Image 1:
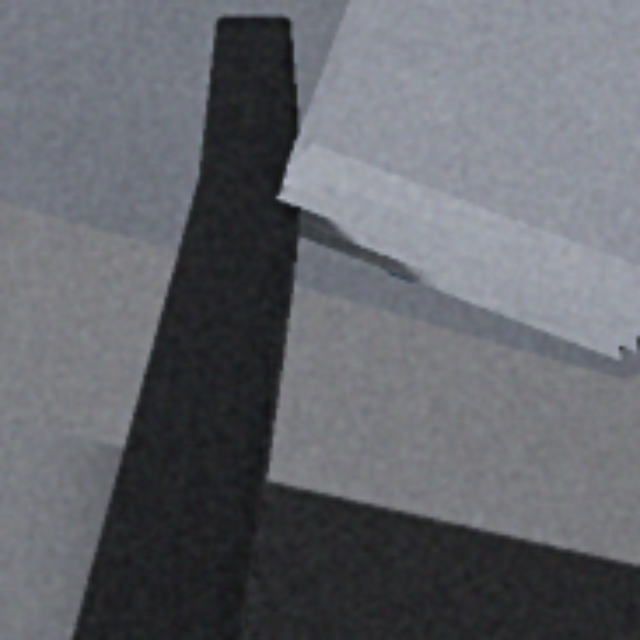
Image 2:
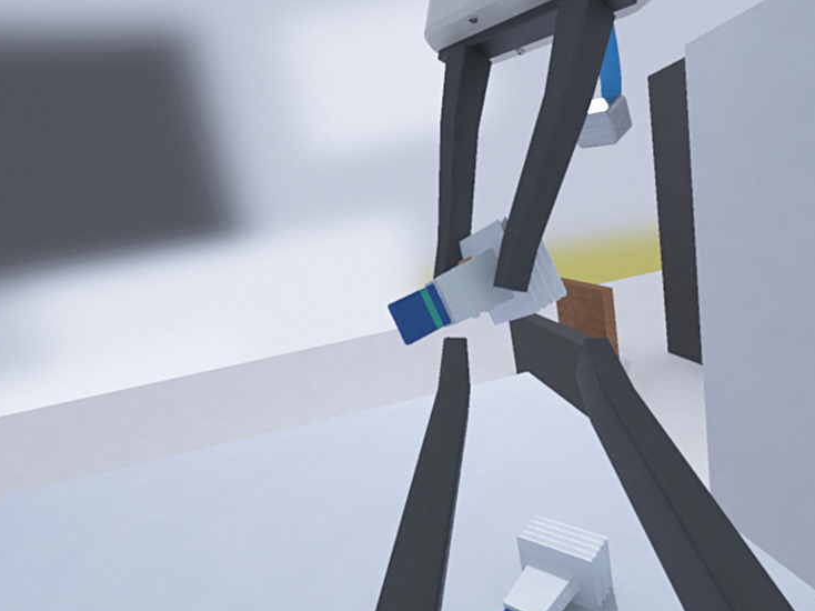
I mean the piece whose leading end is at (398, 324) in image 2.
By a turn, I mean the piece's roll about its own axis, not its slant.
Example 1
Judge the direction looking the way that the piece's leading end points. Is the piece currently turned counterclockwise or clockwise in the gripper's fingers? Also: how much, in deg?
clockwise, 21 deg
